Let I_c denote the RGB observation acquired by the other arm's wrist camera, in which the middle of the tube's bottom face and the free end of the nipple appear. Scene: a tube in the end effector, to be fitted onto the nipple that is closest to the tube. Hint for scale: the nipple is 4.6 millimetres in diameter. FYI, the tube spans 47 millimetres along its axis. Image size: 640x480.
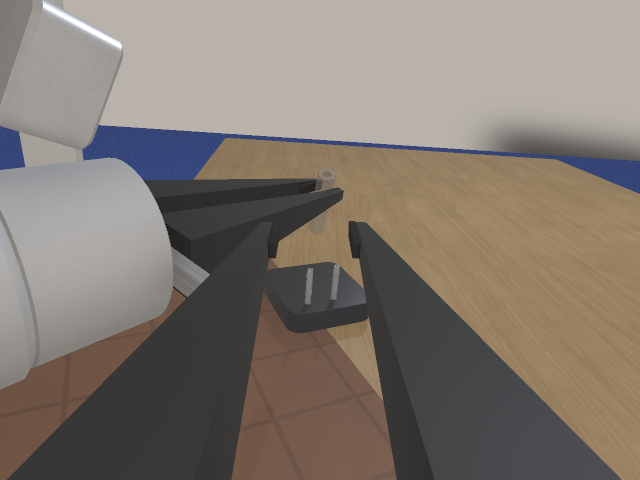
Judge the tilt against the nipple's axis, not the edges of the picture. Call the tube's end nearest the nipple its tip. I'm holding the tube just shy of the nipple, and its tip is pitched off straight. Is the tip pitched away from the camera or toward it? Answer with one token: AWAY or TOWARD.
AWAY

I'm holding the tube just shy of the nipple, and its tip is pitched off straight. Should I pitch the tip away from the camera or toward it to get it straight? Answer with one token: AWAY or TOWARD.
TOWARD

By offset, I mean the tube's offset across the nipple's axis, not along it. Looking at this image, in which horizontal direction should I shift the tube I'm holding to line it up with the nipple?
To the left.

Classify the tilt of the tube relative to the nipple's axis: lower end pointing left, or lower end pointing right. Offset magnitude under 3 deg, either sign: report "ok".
Left

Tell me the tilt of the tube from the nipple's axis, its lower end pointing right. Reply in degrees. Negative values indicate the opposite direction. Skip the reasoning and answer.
-5

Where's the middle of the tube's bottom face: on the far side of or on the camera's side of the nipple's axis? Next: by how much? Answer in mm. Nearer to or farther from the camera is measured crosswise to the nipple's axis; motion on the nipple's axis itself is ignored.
1 mm to the far side

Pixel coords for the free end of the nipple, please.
(310, 269)

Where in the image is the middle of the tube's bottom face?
(316, 228)

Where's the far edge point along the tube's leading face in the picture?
(316, 222)

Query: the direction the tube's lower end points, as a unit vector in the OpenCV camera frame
[-0.13, 0.65, 0.75]

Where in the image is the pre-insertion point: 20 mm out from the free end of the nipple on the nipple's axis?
(312, 242)

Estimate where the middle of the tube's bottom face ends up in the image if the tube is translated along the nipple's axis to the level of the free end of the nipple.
(312, 269)
